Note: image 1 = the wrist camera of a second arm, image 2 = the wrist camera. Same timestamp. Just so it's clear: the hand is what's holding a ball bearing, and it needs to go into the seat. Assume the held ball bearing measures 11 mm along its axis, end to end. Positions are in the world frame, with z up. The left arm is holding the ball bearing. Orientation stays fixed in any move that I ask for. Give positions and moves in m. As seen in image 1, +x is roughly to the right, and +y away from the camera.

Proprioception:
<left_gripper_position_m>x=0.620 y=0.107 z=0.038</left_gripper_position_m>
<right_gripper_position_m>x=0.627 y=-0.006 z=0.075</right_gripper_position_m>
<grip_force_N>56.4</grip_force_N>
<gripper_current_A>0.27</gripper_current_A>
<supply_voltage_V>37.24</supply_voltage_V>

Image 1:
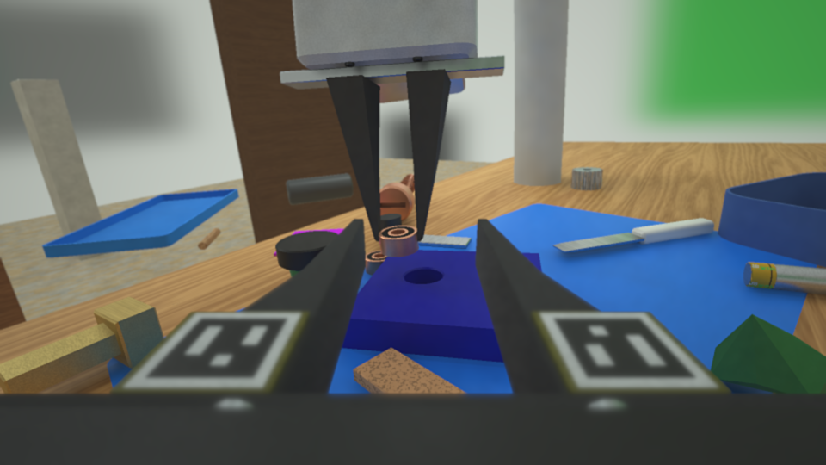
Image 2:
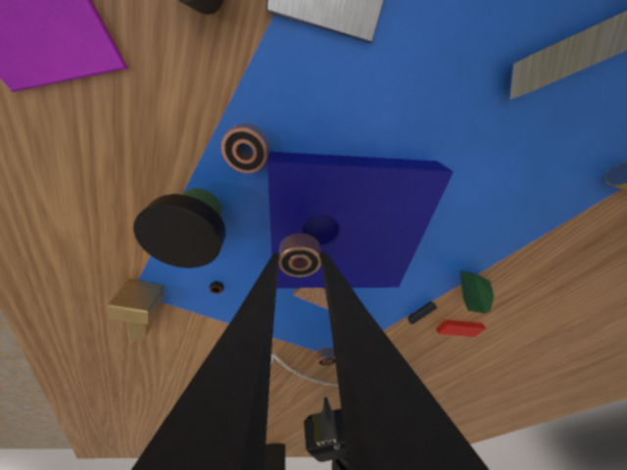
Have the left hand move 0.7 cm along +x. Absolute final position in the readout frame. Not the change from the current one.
x=0.627 y=0.107 z=0.038

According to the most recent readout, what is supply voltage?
37.24 V
